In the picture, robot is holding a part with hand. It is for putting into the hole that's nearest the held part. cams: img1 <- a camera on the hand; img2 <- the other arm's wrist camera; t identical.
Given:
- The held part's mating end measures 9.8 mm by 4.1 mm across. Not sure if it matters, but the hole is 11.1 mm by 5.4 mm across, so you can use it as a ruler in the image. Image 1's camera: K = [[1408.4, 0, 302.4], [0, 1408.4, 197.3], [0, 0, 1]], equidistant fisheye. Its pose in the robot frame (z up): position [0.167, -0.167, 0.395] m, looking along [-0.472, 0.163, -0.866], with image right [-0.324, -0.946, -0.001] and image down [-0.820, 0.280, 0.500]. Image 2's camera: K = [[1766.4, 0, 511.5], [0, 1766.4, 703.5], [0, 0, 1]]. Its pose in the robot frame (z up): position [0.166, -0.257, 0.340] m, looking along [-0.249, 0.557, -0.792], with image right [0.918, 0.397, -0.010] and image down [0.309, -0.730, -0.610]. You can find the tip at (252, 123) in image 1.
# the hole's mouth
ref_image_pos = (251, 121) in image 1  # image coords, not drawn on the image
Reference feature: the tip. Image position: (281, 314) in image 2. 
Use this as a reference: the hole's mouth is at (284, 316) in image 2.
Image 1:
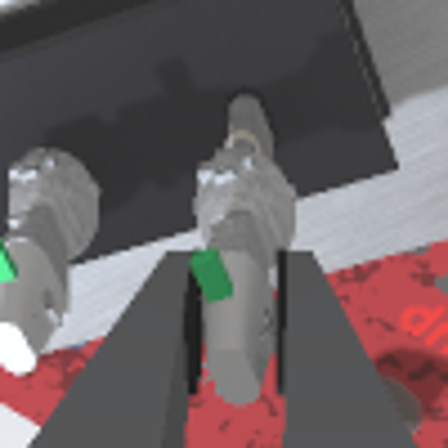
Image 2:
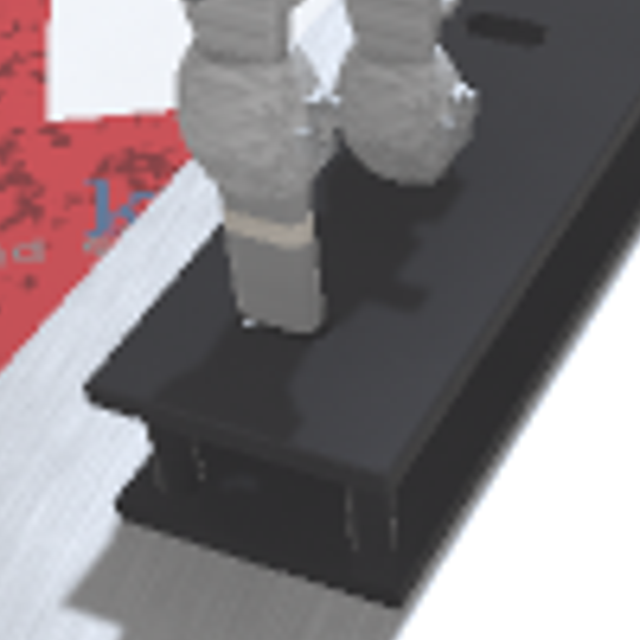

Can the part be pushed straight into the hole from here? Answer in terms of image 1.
Yes. It's lined up and straight, so guide it straight in.

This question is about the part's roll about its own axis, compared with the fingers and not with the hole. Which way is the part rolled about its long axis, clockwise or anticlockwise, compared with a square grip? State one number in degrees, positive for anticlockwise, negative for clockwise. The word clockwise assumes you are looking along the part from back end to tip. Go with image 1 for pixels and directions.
19
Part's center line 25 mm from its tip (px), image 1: (245, 213)
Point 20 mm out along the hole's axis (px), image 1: (246, 191)
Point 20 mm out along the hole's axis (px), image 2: (261, 156)
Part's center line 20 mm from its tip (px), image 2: (258, 154)
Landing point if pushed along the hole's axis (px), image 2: (281, 315)
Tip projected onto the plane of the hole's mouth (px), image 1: (252, 123)

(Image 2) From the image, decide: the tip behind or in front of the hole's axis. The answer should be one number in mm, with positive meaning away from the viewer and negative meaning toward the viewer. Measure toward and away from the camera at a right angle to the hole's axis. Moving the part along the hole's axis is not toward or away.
0.1
